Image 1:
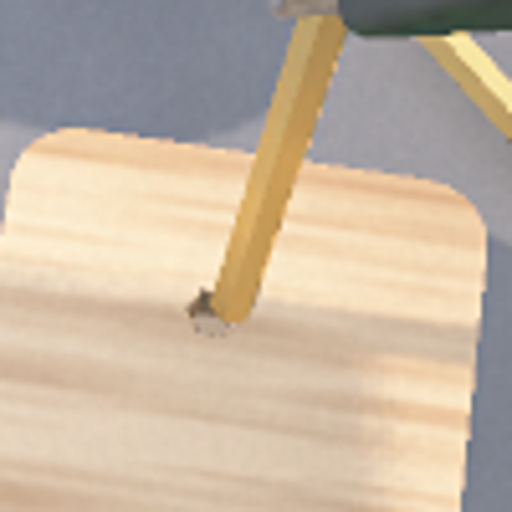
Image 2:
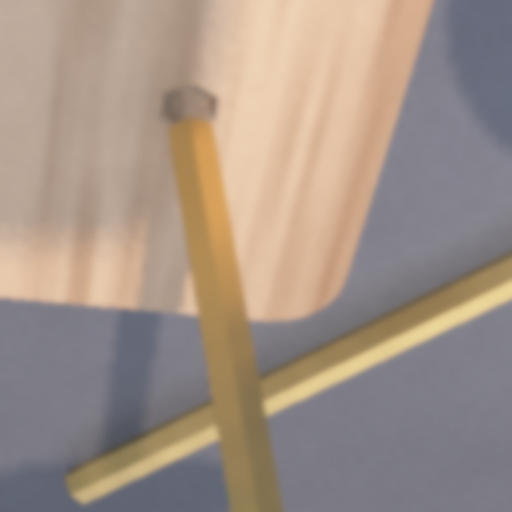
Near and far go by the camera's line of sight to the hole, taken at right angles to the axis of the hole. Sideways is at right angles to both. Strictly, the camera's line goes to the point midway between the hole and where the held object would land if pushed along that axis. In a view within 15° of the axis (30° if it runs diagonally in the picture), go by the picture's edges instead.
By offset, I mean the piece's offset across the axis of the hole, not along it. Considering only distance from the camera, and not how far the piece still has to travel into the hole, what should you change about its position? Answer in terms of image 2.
Move it closer to the camera
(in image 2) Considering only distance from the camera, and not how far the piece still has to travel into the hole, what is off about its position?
It is too far from the camera
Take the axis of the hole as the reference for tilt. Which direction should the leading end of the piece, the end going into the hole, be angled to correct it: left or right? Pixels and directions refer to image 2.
right
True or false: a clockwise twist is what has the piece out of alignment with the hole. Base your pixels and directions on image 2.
False
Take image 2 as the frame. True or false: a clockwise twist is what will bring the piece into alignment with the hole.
True
